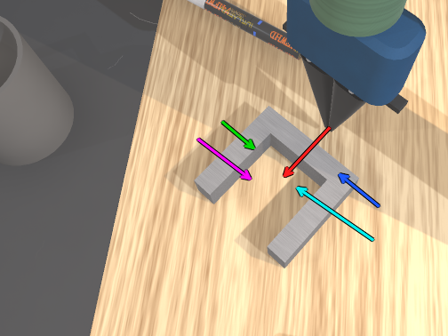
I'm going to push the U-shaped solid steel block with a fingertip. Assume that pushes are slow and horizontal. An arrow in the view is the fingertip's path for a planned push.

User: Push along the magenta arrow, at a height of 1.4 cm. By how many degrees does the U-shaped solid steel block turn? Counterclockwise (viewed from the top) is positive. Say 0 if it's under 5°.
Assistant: 11
